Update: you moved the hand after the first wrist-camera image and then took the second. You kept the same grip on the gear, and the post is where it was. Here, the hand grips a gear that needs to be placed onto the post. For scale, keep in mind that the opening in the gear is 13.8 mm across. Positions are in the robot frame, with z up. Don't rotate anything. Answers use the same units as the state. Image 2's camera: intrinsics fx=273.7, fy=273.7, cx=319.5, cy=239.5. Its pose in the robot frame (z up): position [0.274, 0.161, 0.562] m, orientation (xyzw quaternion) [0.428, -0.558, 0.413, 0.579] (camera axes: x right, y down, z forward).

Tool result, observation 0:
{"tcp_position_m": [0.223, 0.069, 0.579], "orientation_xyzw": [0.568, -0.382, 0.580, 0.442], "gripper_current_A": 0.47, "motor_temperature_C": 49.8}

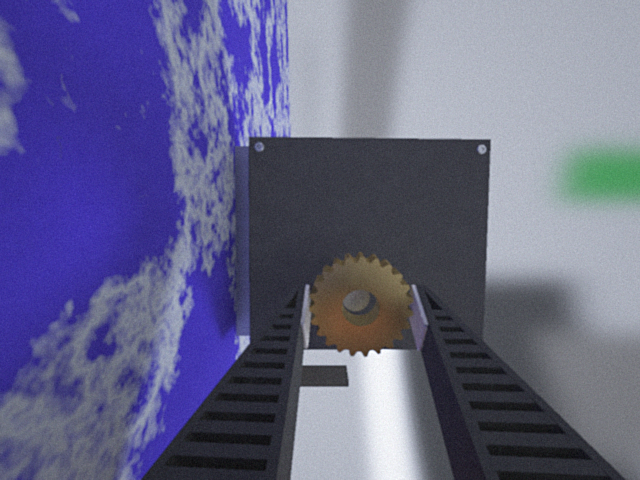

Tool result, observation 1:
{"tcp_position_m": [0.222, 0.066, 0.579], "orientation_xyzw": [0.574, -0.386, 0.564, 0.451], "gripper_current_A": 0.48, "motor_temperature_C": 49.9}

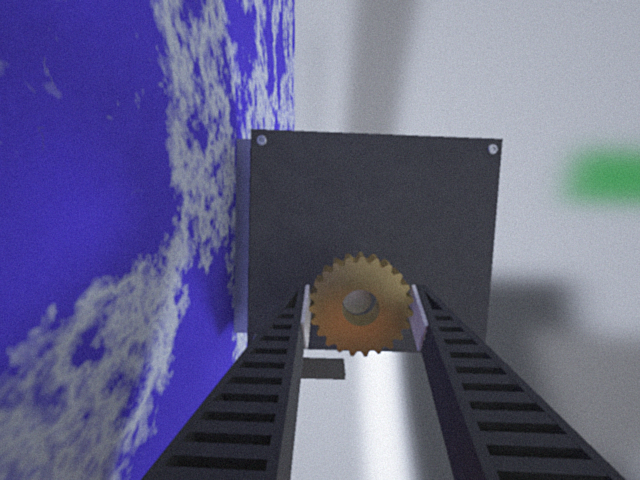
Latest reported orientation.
[0.574, -0.386, 0.564, 0.451]
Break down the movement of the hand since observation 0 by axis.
[-0.001, -0.003, 0.000]
